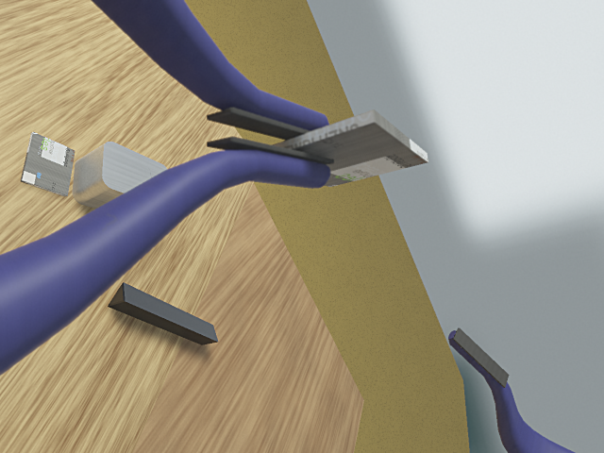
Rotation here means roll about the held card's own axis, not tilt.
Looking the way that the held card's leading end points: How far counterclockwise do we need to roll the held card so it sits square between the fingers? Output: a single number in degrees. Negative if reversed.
-10
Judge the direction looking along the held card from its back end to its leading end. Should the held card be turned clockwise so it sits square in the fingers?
Yes
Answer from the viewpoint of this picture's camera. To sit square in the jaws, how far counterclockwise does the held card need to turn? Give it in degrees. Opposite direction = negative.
-10
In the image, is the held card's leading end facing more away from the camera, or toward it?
Away
